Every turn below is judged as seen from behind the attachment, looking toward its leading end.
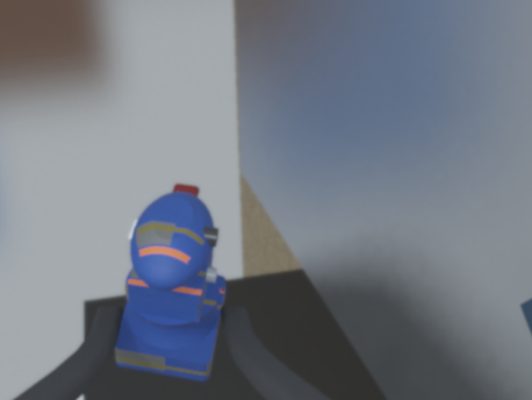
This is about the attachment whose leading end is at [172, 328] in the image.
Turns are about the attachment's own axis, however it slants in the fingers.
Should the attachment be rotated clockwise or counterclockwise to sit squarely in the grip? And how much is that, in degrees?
12 degrees counterclockwise
